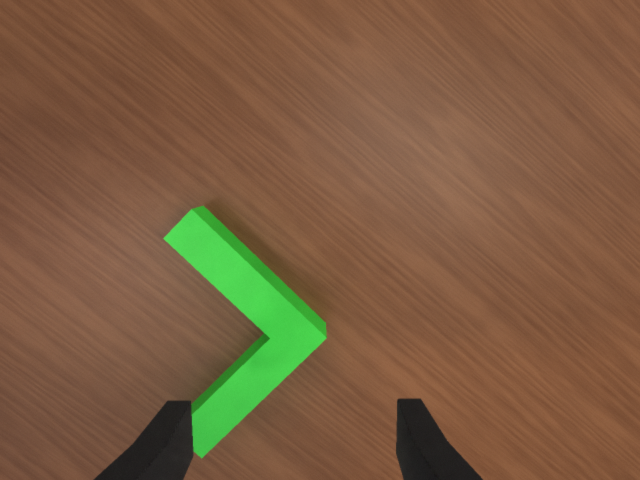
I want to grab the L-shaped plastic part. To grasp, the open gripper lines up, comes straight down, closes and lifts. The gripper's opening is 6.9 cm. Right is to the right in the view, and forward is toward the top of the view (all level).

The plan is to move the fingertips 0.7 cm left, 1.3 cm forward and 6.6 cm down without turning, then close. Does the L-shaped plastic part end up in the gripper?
Yes

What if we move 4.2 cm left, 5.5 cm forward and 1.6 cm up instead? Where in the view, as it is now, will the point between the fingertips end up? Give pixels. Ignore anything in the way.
(141, 280)
